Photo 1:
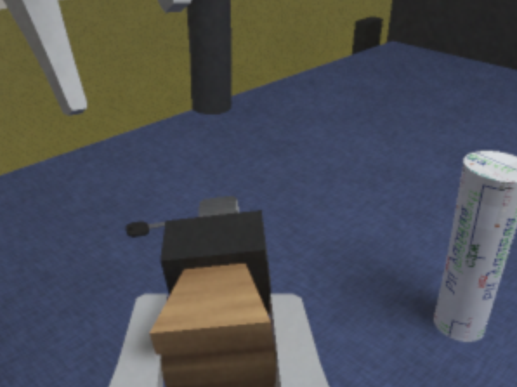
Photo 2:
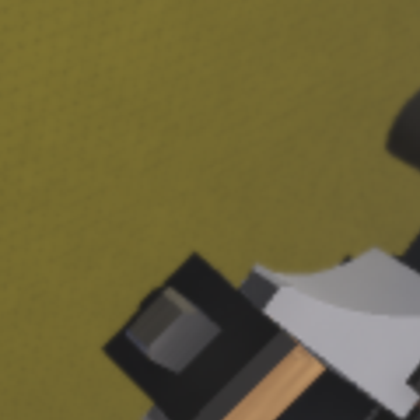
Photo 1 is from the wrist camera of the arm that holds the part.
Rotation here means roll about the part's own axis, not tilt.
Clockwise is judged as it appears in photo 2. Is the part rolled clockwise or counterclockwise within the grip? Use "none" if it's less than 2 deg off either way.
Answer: clockwise
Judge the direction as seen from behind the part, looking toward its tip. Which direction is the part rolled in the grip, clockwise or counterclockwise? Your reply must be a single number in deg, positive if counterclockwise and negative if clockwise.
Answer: 8
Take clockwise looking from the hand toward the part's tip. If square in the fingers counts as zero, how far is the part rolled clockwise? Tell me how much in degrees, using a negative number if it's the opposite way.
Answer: -8
